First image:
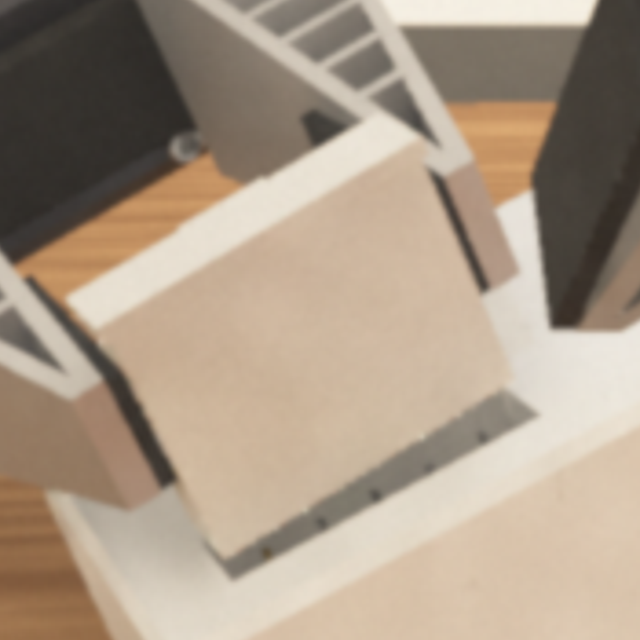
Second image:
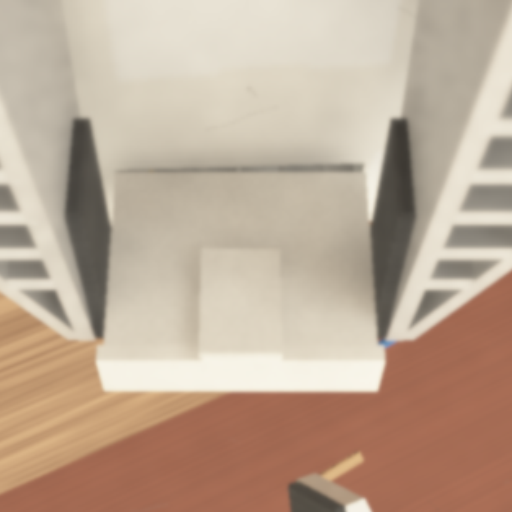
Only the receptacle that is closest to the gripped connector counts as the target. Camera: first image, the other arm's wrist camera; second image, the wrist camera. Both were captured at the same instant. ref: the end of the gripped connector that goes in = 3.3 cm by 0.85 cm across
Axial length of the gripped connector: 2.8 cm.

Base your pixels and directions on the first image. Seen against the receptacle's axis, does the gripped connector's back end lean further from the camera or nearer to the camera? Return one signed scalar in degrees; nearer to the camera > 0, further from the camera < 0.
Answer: 1
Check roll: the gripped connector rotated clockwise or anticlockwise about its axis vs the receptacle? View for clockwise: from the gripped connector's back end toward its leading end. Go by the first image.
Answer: Anticlockwise
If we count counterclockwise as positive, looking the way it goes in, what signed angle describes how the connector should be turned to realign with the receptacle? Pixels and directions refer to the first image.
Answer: -2°
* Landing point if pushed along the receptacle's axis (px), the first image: (360, 469)
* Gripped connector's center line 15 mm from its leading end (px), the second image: (240, 285)
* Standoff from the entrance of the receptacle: 1.9 mm
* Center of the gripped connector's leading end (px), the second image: (240, 188)
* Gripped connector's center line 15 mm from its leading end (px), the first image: (294, 328)
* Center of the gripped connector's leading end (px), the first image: (354, 453)
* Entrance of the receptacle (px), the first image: (369, 478)
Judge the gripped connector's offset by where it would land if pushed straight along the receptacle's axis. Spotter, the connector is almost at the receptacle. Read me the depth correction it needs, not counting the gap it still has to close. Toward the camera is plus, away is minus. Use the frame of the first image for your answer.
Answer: +2.1 mm
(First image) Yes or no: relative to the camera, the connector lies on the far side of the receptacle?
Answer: Yes
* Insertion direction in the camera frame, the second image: [-0.06, -0.87, 0.49]
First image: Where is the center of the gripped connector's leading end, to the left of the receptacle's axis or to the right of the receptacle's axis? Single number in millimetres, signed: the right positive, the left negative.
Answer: -0.5
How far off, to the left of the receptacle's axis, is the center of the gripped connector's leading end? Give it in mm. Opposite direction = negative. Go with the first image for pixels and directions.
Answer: 0.5
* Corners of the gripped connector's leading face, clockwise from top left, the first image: (193, 525), (474, 352), (517, 381), (225, 562)
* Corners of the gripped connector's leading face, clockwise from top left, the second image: (115, 170), (366, 170), (360, 205), (121, 205)
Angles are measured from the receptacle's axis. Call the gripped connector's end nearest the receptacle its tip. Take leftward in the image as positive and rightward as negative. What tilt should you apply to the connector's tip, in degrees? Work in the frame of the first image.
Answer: 3°
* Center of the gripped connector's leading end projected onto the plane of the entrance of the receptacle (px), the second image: (240, 176)
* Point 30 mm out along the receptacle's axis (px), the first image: (262, 211)
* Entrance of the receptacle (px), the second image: (239, 185)
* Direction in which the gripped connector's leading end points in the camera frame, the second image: [0.00, -0.87, 0.49]
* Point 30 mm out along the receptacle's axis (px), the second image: (252, 386)
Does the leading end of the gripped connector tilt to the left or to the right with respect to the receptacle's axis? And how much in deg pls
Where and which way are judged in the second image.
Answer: 3 degrees right
